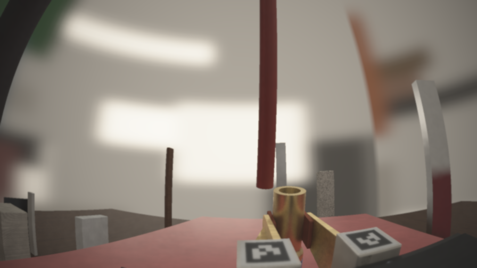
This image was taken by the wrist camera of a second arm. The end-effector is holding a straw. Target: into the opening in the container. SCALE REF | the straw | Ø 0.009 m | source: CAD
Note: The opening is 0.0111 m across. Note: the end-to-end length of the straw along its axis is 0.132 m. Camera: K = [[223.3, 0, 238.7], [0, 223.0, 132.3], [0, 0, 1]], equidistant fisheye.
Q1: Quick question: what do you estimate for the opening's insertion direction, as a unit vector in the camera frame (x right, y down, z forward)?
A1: [0.00, 1.00, 0.03]
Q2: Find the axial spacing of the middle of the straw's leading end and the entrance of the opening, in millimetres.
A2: 0.4 mm
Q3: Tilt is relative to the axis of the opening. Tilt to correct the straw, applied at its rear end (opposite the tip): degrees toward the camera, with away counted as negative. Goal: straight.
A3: -2.9°
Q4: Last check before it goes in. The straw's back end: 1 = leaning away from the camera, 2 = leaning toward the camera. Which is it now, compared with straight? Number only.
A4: 2
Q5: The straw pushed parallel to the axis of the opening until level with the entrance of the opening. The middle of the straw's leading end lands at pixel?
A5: (264,187)
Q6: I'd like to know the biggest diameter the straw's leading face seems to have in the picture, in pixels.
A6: 17 px
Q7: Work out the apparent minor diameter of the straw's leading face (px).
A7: 6 px
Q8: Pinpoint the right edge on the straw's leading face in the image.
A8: (273,187)
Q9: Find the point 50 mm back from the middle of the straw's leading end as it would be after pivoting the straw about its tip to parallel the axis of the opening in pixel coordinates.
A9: (265,88)
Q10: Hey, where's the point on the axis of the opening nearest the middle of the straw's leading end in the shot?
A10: (289,189)
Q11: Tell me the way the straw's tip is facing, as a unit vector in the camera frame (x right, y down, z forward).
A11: [-0.02, 1.00, 0.09]
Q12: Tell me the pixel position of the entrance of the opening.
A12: (289,190)
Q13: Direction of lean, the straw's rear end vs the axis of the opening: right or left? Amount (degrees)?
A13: right, 1.8°
